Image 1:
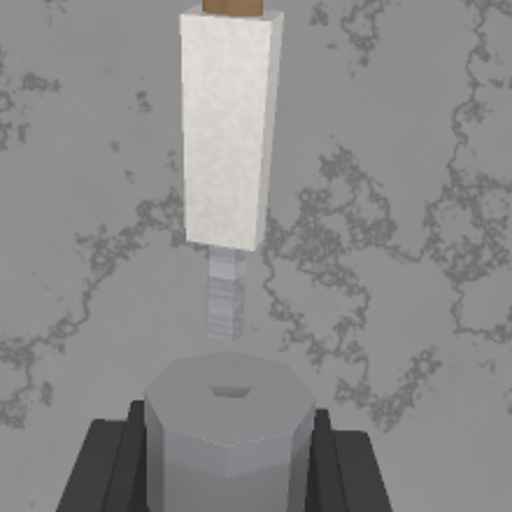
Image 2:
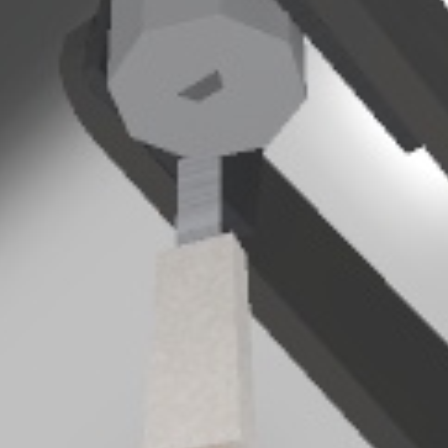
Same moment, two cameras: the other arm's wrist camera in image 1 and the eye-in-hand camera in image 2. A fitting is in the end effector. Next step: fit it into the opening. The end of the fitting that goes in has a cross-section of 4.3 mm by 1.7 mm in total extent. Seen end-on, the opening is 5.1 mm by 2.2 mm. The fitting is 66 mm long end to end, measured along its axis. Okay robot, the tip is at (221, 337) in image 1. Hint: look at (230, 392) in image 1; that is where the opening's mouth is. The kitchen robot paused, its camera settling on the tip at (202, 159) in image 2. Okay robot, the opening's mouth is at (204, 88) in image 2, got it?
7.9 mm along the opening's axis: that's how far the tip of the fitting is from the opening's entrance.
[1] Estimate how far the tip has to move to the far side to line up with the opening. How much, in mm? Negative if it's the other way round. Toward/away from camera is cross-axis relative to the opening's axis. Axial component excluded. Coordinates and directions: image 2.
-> -1.7

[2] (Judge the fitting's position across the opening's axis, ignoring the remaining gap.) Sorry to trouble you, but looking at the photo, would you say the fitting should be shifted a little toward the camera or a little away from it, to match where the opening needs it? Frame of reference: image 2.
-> toward

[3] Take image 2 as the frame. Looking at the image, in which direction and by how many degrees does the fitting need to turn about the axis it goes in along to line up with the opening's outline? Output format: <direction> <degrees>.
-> counterclockwise 17

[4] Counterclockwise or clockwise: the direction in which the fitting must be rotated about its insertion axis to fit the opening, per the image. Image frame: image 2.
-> counterclockwise

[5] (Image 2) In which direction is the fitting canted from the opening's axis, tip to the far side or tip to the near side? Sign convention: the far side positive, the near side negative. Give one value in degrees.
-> 0

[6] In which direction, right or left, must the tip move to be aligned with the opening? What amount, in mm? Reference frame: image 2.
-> 0.1 mm right
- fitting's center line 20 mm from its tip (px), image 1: (227, 160)
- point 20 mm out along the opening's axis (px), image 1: (236, 229)
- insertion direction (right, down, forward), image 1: [0.01, 0.86, 0.52]
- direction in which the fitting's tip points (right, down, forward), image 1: [0.01, 0.86, 0.52]
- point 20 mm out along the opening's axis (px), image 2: (202, 245)
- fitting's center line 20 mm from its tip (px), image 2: (201, 326)
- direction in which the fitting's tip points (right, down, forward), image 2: [0.07, -0.81, 0.59]
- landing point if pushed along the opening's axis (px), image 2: (202, 101)
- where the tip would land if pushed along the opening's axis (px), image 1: (219, 397)

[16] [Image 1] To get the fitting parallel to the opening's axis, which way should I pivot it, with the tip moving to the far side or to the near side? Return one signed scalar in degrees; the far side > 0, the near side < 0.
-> 0

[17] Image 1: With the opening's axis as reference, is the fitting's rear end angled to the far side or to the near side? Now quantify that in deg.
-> 0°
